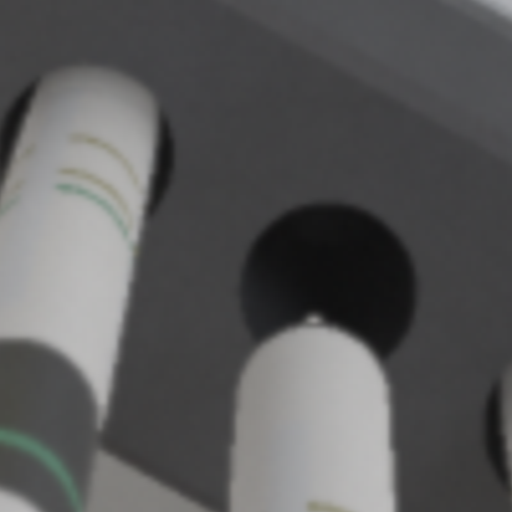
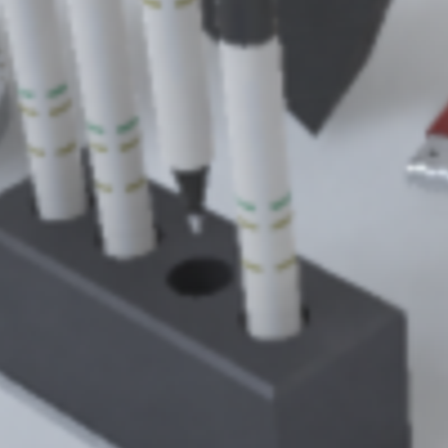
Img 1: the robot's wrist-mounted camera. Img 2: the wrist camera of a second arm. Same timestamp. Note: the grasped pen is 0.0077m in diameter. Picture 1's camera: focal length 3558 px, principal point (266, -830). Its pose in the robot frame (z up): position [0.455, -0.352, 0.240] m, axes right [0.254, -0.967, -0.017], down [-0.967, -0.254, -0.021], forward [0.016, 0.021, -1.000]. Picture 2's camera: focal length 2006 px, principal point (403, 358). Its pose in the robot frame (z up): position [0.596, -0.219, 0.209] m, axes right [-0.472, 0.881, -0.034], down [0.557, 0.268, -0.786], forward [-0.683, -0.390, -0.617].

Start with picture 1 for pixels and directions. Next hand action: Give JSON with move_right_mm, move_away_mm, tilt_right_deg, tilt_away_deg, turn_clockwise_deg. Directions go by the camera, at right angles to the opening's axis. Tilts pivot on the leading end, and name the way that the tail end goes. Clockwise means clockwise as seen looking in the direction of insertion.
{"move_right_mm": 0.9, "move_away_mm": 0.8, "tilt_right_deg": 0, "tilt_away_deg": 0, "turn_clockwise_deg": 0}
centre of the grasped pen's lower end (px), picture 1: (313, 324)
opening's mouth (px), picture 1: (328, 291)
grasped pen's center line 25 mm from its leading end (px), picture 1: (311, 482)
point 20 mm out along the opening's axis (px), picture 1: (328, 404)
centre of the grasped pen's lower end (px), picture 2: (198, 231)
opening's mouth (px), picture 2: (200, 276)
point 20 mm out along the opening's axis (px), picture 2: (186, 164)
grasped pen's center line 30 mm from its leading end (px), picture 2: (176, 52)
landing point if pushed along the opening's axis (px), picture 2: (203, 280)
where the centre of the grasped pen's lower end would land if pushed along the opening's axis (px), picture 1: (313, 278)
